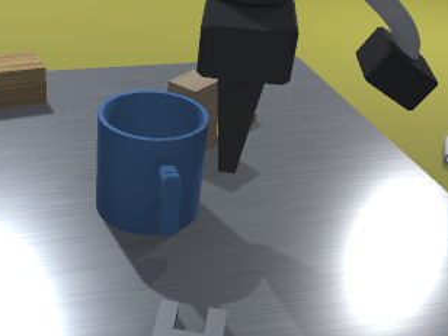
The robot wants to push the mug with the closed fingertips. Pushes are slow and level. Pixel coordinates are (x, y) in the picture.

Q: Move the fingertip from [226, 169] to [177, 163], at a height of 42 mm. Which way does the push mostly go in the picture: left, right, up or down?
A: left

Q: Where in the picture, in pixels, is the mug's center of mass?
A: [151, 172]

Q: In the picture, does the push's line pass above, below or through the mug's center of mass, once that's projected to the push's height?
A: Through it

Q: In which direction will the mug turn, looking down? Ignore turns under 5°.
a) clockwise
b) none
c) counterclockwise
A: b
